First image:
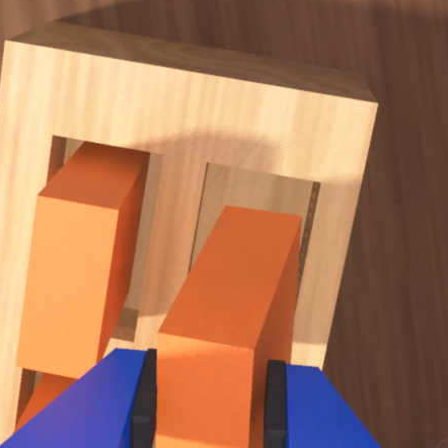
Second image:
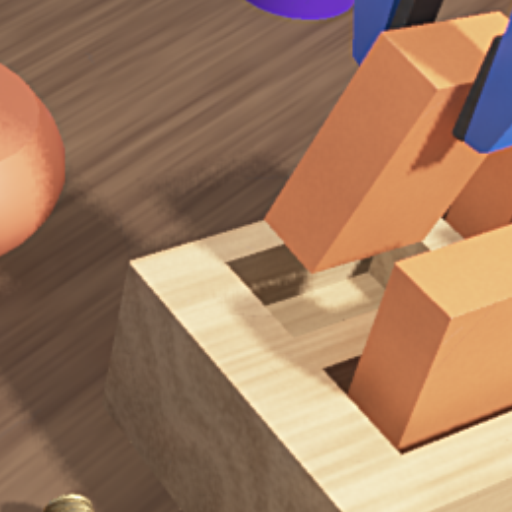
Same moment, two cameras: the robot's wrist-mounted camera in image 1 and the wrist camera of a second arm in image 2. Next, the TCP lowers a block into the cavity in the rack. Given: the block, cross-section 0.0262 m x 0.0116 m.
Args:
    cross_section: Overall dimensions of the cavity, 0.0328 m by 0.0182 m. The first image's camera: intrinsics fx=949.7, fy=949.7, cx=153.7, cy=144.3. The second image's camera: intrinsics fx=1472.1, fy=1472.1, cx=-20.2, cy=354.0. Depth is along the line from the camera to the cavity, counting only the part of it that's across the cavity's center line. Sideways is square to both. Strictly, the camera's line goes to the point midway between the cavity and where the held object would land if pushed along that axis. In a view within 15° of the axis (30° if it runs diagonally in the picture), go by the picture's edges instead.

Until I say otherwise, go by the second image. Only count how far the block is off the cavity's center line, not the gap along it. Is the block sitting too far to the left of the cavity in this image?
Yes

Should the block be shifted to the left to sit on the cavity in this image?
No

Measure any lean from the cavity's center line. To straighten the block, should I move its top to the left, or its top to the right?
Top to the left

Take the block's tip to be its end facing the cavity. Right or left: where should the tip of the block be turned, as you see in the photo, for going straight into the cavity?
right

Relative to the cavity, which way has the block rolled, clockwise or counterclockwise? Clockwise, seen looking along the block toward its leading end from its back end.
counterclockwise

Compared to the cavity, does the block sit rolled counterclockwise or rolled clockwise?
counterclockwise

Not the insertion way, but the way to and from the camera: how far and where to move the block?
1.4 mm closer to the camera
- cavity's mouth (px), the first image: (245, 268)
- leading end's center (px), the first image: (258, 286)
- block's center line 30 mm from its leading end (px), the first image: (212, 404)
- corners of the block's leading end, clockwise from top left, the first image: (225, 204), (302, 215), (290, 363), (219, 350)
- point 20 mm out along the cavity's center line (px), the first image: (242, 318)
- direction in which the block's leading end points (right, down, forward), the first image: [0.29, -0.37, 0.88]
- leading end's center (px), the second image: (345, 230)
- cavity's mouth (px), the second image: (343, 271)
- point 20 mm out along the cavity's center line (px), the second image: (377, 169)
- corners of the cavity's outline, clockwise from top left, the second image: (224, 262), (389, 210), (462, 279), (293, 337)
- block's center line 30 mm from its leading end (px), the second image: (449, 79)
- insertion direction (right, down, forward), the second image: [-0.07, 0.70, 0.71]
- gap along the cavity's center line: 6.6 mm
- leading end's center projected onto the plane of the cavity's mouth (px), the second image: (335, 262)
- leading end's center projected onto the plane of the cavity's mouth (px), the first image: (259, 271)

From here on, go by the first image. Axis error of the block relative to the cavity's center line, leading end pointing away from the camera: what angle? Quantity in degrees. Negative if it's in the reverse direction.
-10
